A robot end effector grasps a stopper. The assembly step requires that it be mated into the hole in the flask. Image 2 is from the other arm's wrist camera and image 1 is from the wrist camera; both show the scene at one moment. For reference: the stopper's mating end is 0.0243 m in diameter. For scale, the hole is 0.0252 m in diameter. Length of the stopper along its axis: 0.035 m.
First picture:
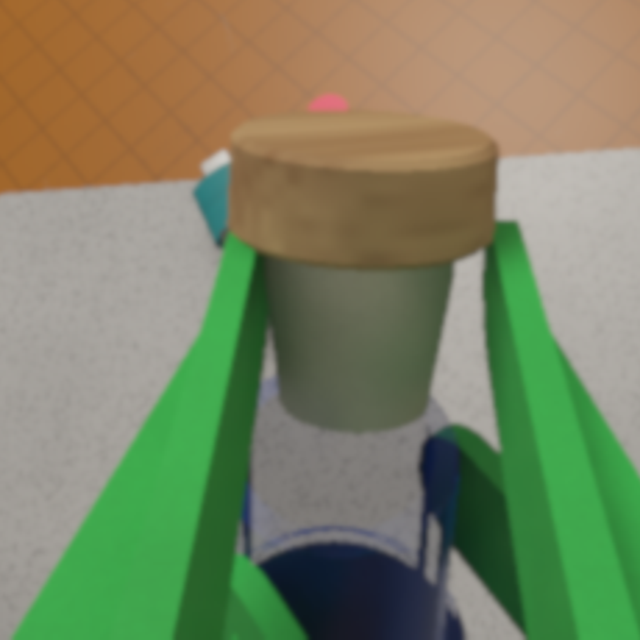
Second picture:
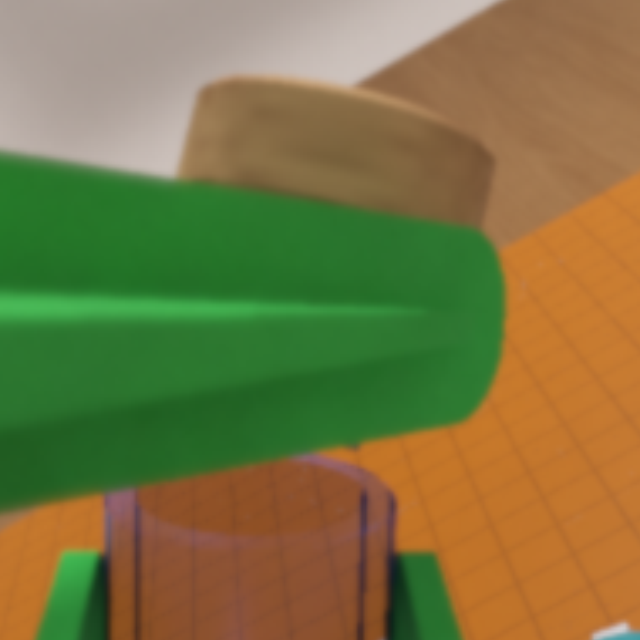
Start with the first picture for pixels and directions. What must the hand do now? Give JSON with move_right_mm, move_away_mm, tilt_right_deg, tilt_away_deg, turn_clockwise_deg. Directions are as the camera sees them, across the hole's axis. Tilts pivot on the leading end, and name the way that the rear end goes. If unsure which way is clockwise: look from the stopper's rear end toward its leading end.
{"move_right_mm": -1.7, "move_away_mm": -1.4, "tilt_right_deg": 0, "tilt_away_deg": -22, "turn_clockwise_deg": 0}
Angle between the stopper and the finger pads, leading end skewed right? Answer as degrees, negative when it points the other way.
-2.6
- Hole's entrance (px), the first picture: (338, 447)
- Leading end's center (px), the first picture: (353, 399)
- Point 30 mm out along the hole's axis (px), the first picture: (344, 264)
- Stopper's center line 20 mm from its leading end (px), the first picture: (360, 246)
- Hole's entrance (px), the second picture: (250, 492)
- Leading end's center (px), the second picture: (271, 429)
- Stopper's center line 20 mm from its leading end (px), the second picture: (315, 251)
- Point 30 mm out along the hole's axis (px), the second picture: (254, 219)
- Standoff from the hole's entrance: 7.1 mm
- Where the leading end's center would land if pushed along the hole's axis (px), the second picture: (270, 492)
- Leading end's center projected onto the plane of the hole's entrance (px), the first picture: (351, 439)
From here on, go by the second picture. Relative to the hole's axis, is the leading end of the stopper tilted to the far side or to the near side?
Near side
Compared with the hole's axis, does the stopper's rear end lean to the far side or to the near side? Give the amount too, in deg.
Far side, 17.7 degrees
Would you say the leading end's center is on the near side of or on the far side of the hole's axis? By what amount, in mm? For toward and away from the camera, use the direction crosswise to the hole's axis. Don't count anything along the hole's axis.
Far side, 0.1 mm
